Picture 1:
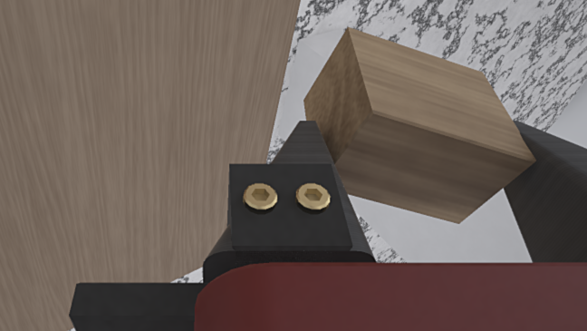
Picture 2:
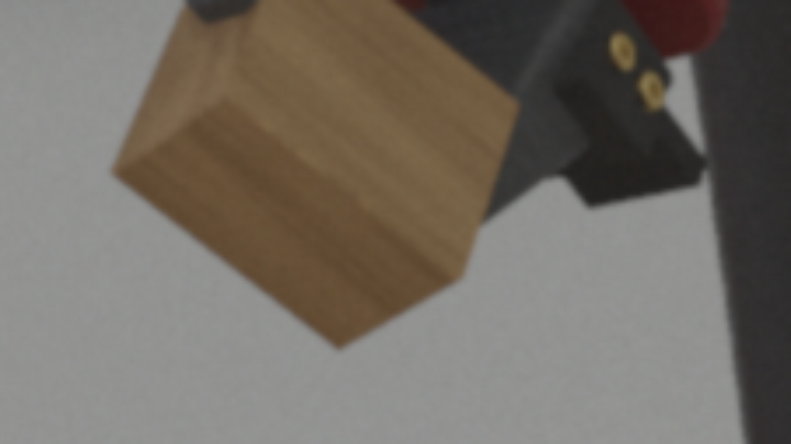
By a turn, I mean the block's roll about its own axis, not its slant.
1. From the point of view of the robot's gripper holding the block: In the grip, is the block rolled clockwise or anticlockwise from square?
clockwise
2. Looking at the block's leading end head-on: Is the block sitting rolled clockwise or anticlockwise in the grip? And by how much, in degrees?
18° anticlockwise
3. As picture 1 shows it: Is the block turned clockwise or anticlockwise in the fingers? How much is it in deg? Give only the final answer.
18° clockwise
